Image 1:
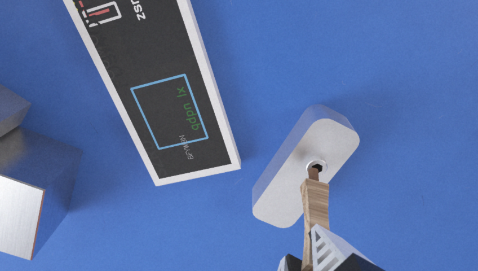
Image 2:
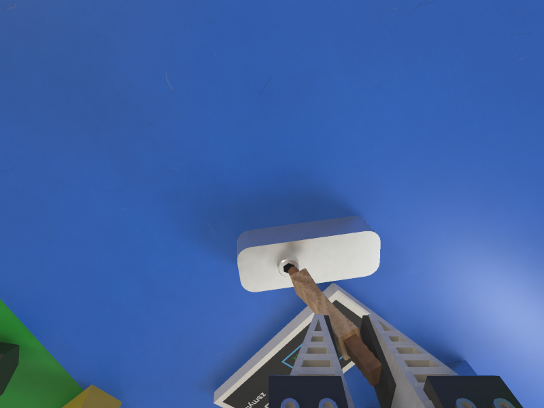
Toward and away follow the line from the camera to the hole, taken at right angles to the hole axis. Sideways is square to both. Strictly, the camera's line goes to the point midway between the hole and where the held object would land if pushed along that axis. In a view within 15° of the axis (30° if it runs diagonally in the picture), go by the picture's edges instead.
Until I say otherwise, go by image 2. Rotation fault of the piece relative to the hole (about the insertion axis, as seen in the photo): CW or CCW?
CCW
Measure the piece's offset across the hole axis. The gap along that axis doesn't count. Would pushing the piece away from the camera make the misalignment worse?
Yes
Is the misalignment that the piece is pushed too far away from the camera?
Yes
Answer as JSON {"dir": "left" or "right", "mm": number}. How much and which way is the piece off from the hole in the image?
{"dir": "right", "mm": 1}
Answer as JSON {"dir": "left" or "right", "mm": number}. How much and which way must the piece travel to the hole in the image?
{"dir": "left", "mm": 1}
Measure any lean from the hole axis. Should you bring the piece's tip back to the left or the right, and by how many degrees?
The right, 15°
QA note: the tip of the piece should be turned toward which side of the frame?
Right
